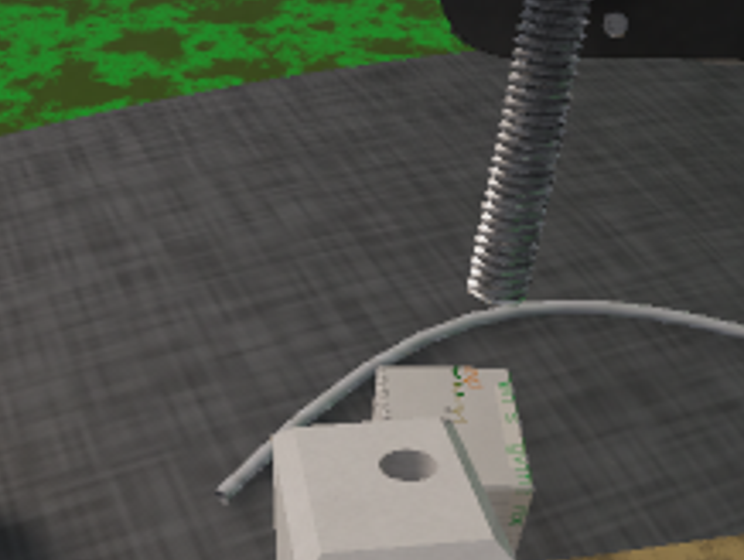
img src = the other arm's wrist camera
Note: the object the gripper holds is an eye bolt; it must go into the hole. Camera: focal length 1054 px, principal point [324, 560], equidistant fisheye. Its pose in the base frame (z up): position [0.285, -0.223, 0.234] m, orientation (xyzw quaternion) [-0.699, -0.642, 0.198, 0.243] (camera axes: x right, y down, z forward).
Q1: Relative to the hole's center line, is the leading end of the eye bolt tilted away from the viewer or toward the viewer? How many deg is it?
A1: Away, 3°
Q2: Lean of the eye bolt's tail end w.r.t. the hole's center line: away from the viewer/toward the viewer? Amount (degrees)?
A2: Toward, 3°
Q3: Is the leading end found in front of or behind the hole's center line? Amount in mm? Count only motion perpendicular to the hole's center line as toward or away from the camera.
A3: In front, 1 mm
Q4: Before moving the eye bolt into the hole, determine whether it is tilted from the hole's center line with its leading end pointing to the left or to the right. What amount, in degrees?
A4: Left, 7°
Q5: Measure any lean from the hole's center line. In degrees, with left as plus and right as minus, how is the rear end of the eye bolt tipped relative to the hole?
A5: -7°
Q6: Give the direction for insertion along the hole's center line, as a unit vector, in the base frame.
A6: [0.28, 0.01, -0.96]
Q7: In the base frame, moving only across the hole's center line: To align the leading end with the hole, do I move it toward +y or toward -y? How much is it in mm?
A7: -y, 7 mm
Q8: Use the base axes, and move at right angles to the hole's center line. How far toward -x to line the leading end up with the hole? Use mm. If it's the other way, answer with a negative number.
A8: 2
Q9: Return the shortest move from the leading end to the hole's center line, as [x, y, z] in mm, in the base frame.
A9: [-2.3, -7.4, -0.8]
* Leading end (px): [496, 293]
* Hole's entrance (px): [408, 465]
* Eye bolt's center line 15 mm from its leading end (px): [527, 148]
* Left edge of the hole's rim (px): [378, 463]
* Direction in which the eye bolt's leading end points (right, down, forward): [-0.11, 0.75, 0.65]
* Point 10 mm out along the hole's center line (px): [412, 382]
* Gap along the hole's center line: 21 mm
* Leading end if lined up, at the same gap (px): [416, 285]
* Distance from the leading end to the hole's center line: 8 mm
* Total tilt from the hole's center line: 8°
